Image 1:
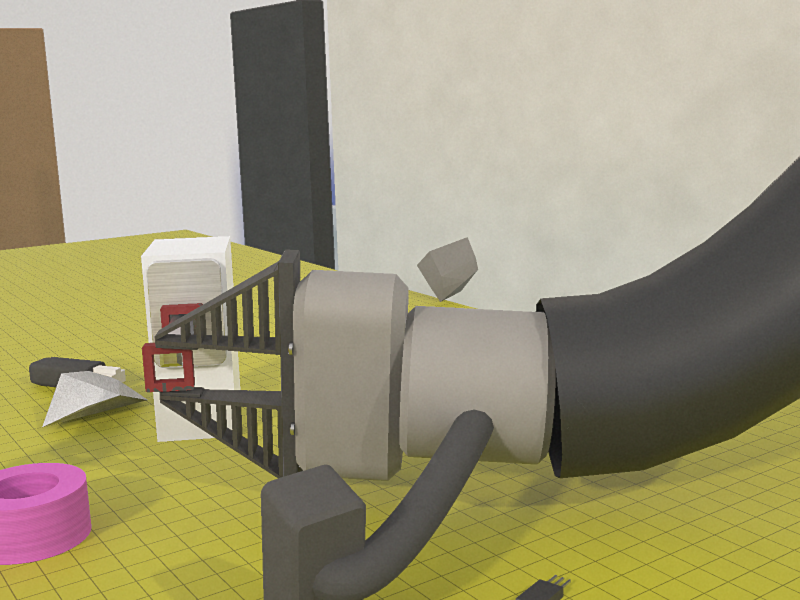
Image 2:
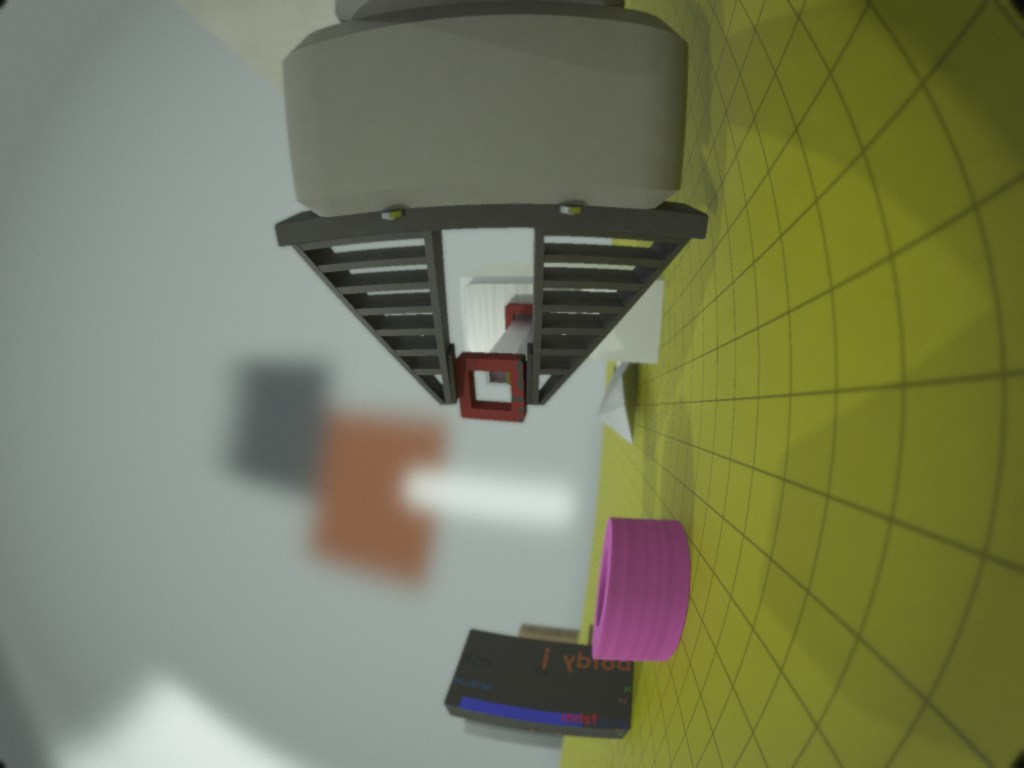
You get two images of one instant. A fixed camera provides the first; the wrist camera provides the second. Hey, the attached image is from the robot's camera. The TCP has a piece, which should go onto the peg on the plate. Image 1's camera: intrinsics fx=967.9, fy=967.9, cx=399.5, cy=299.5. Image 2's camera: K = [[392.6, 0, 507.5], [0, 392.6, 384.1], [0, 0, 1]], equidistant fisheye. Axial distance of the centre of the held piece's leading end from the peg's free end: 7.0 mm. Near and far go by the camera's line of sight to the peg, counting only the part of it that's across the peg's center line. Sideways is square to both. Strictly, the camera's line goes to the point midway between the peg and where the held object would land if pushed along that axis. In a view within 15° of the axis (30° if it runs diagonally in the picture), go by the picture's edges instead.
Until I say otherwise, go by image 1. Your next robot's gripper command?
It's lined up and straight, so slide it straight on.
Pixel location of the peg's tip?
(170,357)
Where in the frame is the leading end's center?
(169,364)
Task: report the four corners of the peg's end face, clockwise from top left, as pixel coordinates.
(163,351), (176,350), (177,363), (164,364)
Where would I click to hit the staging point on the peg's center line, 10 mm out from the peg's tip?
(167,364)
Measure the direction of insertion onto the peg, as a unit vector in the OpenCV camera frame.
[-0.12, -0.21, 0.97]
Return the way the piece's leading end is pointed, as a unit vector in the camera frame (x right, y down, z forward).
[-0.10, -0.21, 0.97]
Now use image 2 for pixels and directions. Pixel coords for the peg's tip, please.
(497,374)
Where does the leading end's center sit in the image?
(494,382)
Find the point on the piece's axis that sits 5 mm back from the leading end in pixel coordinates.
(490,390)
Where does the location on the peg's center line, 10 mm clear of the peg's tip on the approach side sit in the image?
(488,388)
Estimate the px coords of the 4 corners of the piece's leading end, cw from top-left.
(460,351), (526,353), (527,413), (466,409)
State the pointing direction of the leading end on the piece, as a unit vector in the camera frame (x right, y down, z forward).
[0.22, -0.42, 0.88]
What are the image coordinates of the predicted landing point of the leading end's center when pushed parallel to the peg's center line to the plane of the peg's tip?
(500,373)
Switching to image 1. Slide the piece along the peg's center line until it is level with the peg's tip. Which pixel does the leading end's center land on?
(171,359)
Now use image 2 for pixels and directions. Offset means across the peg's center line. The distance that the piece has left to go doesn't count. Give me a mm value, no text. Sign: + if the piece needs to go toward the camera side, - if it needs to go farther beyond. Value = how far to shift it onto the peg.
-0.9
